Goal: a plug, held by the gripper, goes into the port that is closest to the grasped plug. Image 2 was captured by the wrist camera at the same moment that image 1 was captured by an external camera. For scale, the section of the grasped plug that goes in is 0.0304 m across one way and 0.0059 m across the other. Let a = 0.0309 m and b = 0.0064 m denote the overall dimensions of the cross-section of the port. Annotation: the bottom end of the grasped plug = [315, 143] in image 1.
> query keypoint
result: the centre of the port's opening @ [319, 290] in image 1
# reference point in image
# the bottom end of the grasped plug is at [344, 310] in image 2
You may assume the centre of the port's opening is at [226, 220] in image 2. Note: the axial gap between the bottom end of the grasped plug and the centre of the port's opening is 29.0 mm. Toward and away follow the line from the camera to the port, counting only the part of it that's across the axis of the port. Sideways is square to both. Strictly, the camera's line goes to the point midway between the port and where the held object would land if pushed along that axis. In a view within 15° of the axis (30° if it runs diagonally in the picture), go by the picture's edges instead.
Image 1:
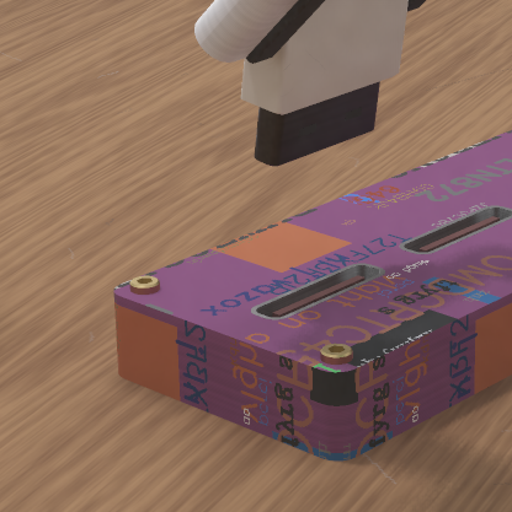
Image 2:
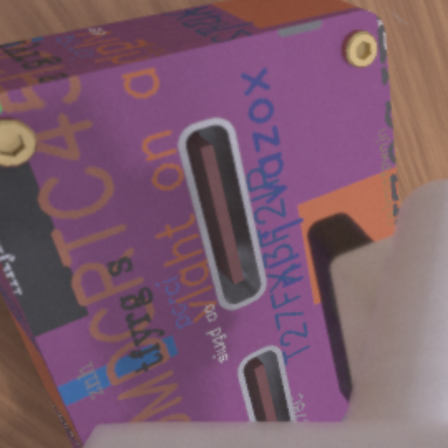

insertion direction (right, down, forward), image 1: [0.01, 0.92, 0.39]
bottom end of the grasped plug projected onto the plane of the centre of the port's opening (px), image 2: [237, 223]
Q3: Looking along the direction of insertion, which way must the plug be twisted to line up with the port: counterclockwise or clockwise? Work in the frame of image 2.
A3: clockwise
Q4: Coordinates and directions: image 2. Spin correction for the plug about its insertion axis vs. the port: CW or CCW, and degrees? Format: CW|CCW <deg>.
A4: CW 3
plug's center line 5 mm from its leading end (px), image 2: [361, 330]
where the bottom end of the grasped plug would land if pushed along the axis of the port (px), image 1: [317, 286]
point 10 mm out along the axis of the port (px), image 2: [259, 247]
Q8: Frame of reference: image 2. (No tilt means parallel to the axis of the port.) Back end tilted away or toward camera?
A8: toward
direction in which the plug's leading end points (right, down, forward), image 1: [-0.11, 0.89, 0.45]
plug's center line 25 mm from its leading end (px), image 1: [329, 16]
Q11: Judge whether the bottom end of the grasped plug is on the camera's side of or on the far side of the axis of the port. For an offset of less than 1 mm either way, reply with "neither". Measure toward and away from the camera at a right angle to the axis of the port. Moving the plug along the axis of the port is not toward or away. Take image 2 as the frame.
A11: far side
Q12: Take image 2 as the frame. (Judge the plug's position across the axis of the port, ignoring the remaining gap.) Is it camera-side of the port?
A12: No.
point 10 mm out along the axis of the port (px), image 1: [318, 242]
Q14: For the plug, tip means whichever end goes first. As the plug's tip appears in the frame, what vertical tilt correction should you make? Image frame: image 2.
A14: Tip tilted down
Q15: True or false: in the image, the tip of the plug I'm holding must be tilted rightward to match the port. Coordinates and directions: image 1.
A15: True
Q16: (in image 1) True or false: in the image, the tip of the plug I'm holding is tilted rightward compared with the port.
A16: False
